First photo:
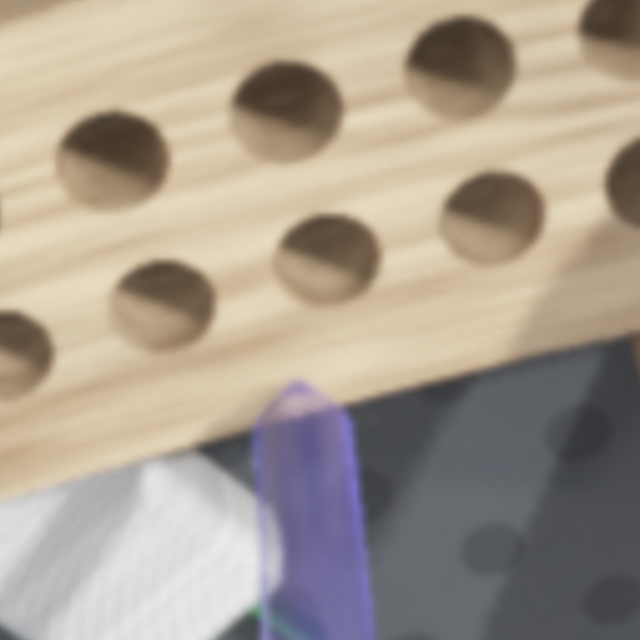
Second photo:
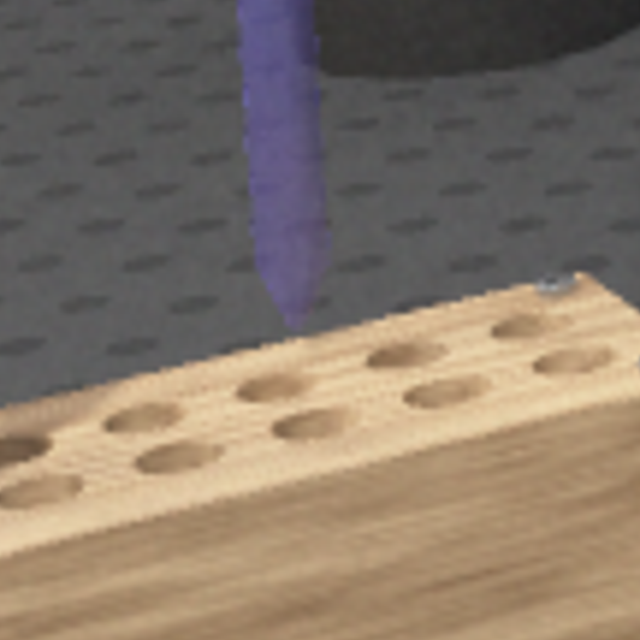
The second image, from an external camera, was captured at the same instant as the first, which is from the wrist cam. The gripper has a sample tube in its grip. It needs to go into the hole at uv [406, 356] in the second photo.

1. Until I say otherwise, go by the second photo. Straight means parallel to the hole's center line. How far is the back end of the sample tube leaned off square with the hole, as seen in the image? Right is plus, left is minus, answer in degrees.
6°
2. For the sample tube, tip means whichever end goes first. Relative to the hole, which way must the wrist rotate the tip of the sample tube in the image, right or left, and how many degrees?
Right, 6 degrees
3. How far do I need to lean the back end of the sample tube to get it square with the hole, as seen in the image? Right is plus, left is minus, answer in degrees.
-6°
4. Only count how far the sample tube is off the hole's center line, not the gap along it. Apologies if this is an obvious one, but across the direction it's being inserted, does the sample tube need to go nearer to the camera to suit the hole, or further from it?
nearer
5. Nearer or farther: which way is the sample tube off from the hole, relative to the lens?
Farther
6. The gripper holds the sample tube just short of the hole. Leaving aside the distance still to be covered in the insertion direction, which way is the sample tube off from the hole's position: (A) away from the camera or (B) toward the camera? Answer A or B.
A
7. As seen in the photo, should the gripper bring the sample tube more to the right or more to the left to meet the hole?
It should bring it more to the right.
